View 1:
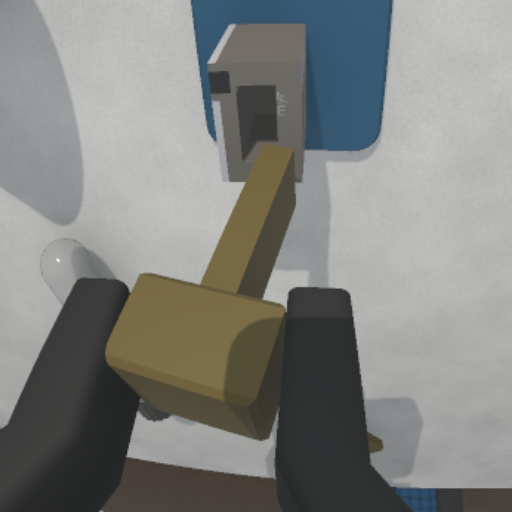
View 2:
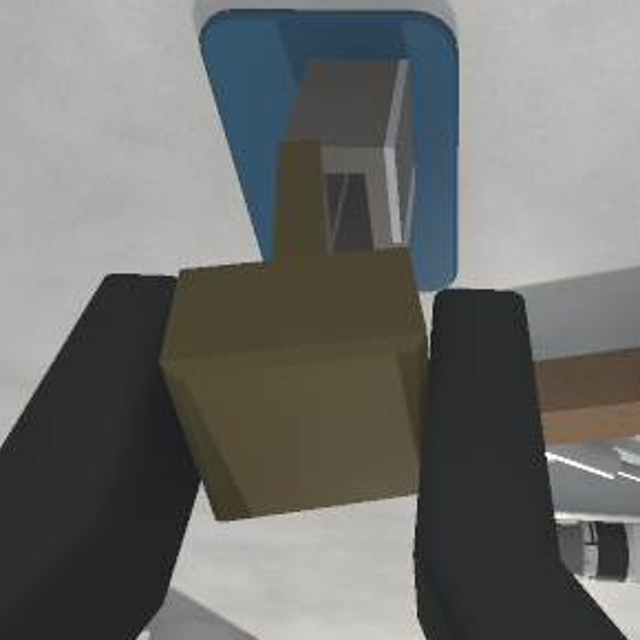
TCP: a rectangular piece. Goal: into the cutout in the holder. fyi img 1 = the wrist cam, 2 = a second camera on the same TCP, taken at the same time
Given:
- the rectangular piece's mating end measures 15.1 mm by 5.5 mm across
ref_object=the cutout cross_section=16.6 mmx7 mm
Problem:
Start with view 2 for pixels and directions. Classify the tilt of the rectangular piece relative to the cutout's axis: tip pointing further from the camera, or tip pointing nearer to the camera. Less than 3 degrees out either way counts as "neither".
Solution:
further
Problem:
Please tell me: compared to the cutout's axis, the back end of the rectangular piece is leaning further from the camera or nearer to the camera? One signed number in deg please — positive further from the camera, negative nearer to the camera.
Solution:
-14
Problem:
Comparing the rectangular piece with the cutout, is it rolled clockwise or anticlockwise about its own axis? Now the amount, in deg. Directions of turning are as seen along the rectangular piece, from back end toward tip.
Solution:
1 degree clockwise
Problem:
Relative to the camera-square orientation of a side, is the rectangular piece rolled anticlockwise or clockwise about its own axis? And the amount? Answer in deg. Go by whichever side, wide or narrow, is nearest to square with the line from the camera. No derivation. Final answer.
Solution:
6 degrees anticlockwise
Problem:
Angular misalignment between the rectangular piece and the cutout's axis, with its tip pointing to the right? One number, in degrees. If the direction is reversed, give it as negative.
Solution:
-9
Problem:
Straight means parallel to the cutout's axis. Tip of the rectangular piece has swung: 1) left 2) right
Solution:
1
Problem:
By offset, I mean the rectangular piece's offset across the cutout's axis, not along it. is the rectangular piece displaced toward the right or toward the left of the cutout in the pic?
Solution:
toward the left
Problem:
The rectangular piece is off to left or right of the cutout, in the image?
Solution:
Left
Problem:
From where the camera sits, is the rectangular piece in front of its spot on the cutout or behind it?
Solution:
in front
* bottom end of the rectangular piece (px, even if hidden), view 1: [281, 173]
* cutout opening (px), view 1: [258, 126]
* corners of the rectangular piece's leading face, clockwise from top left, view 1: [269, 145], [290, 148], [292, 198], [274, 195]
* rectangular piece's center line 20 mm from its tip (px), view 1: [247, 258]
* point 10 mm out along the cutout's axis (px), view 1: [251, 155]
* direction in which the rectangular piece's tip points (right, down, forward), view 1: [0.27, -0.84, 0.47]
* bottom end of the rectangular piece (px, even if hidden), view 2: [305, 187]
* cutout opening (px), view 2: [347, 216]
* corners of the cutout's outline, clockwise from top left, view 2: [315, 172], [364, 173], [374, 255], [331, 254]
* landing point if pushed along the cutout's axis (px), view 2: [310, 172]
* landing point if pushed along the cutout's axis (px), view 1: [283, 163]
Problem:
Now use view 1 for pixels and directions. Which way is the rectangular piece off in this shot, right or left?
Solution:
It's off to the right.
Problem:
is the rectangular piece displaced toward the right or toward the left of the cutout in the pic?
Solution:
toward the right
